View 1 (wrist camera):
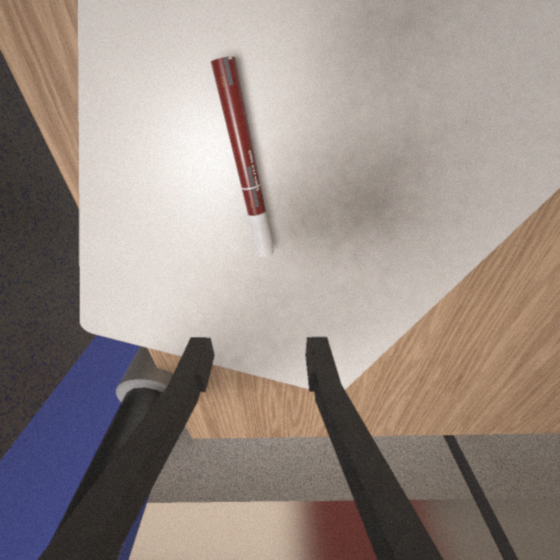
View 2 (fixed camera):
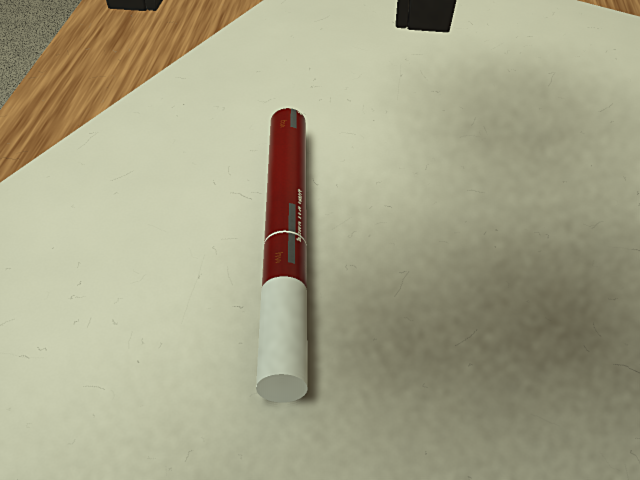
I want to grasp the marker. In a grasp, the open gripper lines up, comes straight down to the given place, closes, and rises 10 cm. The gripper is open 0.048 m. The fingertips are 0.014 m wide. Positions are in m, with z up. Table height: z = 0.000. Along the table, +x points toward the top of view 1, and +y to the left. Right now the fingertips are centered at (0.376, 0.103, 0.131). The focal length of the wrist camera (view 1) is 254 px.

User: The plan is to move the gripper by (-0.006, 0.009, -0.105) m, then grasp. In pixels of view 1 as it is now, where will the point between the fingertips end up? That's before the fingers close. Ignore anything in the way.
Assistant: (257, 255)

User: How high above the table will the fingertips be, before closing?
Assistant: 0.026 m

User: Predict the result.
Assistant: The fingers miss it, and close on air.
